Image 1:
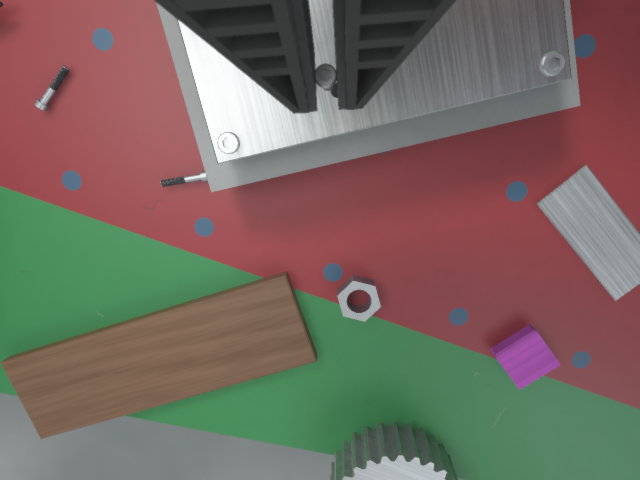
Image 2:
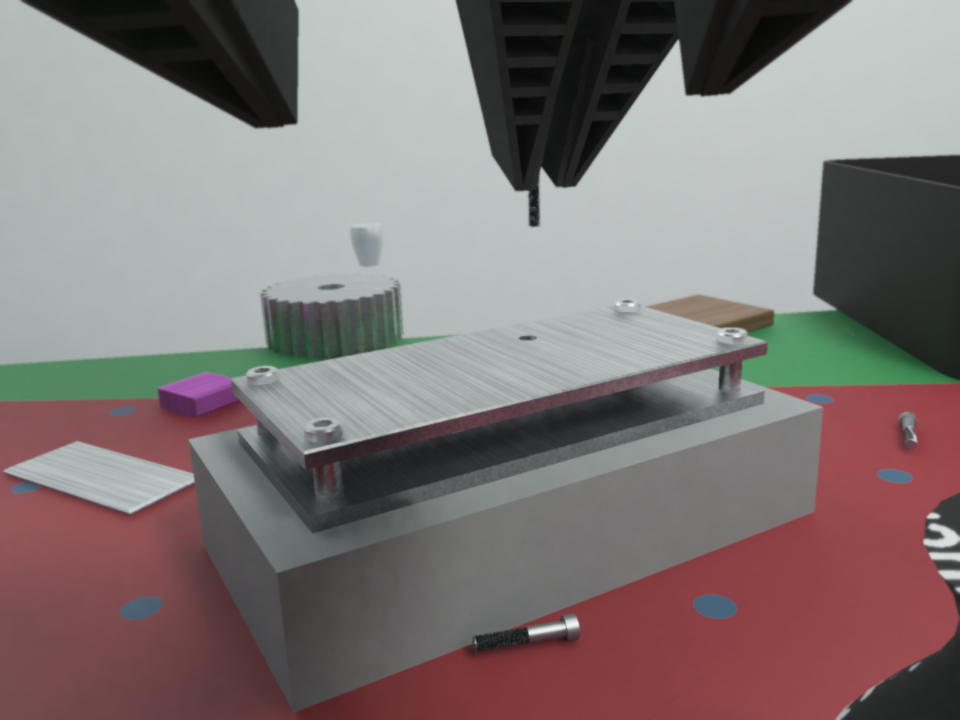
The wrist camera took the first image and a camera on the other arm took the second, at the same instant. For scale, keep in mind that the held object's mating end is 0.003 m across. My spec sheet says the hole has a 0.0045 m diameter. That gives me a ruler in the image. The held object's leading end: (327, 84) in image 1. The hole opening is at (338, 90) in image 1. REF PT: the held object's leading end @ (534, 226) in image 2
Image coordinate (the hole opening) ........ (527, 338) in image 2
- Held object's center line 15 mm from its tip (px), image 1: (326, 78)

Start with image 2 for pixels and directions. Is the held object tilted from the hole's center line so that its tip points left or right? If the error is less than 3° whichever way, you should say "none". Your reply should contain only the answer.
none

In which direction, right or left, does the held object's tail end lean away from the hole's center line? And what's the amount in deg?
0°
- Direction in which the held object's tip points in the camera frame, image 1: [0.04, -0.23, 0.97]
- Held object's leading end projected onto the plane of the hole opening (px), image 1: (329, 93)
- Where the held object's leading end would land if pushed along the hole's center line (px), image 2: (536, 335)

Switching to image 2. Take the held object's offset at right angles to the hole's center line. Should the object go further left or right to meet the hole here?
left
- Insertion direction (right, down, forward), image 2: [0.04, 0.96, 0.29]

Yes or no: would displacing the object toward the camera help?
Yes

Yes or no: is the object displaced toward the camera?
No
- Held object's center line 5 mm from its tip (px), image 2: (533, 204)
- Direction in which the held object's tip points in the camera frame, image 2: [0.04, 0.96, 0.29]
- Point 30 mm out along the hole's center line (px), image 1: (338, 79)
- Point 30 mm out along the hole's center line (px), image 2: (524, 211)
